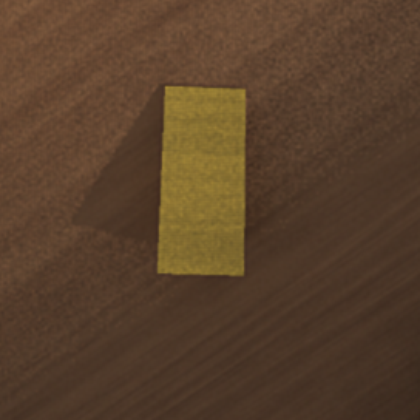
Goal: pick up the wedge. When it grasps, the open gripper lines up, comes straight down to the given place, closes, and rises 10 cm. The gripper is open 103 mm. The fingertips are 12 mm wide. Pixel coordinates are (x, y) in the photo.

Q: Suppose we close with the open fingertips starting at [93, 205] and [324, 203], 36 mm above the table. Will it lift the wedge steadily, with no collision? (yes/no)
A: no
